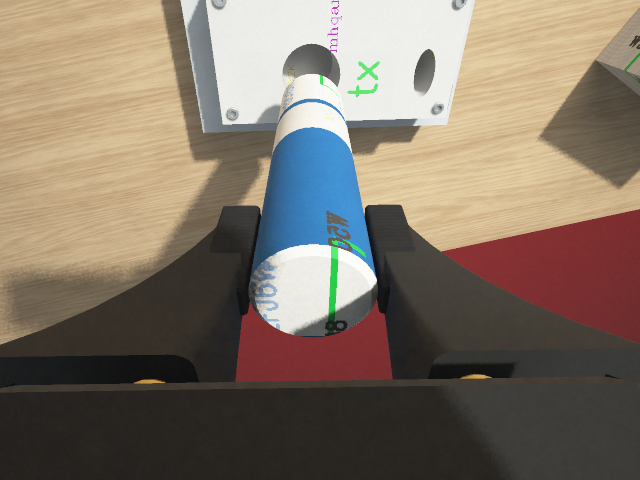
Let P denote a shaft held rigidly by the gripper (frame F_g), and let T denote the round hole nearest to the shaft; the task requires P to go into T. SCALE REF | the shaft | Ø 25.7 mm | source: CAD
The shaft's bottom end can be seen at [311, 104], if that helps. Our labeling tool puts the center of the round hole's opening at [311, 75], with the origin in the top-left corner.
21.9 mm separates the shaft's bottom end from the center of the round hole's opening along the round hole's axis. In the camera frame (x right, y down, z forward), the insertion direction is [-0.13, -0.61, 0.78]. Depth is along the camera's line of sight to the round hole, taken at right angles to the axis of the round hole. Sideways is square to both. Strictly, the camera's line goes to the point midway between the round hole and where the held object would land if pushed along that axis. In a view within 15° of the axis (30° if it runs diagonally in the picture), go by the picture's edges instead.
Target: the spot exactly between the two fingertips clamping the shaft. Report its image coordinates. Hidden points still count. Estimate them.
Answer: [312, 216]
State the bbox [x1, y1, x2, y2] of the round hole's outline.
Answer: [282, 44, 340, 104]
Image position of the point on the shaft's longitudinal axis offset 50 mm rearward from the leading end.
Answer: [312, 156]
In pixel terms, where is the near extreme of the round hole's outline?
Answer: [300, 46]
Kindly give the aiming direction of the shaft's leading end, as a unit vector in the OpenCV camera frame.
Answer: [-0.02, -0.61, 0.79]
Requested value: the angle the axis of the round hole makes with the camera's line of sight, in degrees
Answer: 16°
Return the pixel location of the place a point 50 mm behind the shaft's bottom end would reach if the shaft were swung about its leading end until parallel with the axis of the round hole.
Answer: [329, 156]
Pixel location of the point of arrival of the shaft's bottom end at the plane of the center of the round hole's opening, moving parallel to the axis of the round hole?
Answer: [306, 88]
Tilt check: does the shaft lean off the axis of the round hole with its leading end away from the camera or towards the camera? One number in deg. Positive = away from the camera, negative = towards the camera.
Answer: 2
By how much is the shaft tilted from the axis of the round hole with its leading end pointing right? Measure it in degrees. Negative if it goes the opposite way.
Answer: 6
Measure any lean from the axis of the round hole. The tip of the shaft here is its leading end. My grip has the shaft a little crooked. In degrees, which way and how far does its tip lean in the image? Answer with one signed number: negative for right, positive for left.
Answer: -6°
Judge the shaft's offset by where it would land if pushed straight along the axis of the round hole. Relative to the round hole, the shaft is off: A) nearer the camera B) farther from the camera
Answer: B
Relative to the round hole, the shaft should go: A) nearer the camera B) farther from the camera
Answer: A
